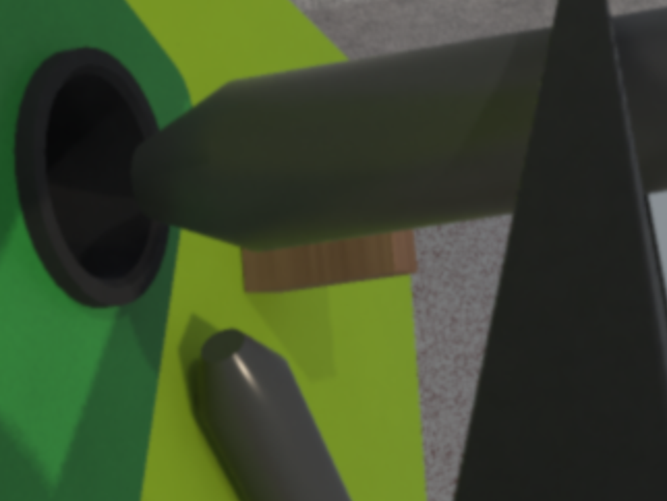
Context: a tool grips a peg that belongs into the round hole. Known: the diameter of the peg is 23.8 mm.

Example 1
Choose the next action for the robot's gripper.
It's lined up and straight, so guide it straight in.

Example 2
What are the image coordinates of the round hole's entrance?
(109, 175)

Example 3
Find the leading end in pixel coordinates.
(150, 181)

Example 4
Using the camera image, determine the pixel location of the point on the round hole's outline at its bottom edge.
(125, 278)

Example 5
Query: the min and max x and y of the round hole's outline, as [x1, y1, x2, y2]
[49, 72, 159, 279]

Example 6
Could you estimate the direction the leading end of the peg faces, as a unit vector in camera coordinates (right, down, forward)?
[-0.98, 0.16, 0.12]

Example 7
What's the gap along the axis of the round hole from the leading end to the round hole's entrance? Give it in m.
0.007 m

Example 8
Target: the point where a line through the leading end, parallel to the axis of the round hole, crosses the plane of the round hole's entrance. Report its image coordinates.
(106, 188)

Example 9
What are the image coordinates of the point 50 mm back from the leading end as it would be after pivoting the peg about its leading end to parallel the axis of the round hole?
(503, 126)
